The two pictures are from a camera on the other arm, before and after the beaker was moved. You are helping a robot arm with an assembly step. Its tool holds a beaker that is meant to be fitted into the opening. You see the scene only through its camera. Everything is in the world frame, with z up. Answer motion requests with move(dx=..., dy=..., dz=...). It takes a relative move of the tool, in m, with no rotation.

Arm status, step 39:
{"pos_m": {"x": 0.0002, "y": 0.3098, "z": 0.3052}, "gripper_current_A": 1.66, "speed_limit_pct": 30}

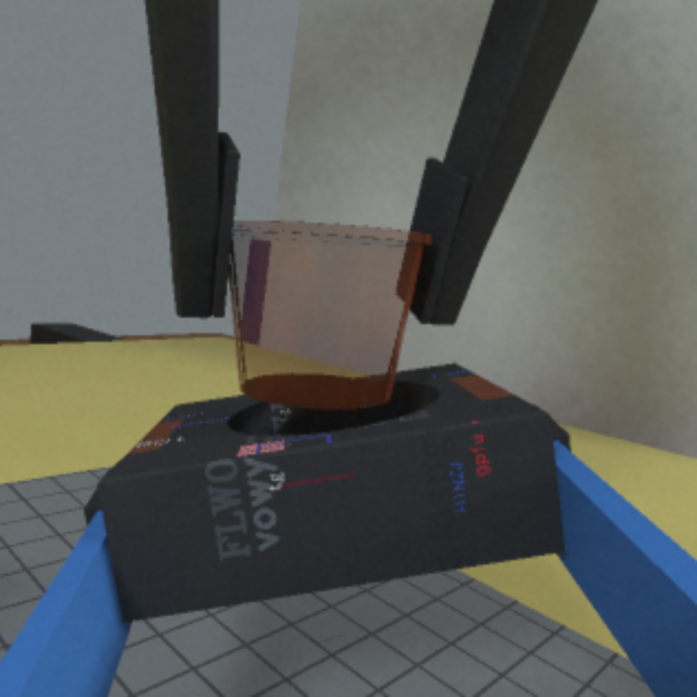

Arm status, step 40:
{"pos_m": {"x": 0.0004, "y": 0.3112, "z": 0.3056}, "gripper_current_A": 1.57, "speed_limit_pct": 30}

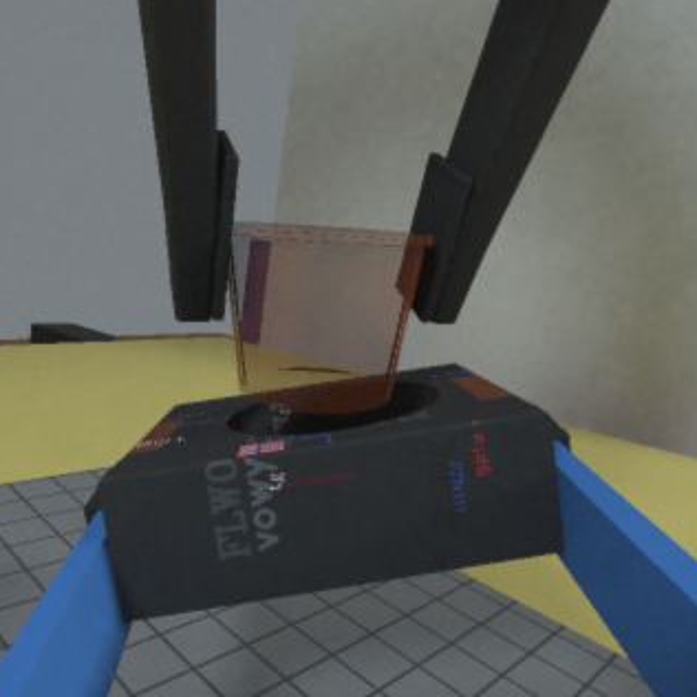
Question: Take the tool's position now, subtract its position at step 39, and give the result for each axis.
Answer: {"x": 0.0002, "y": 0.0014, "z": 0.0004}
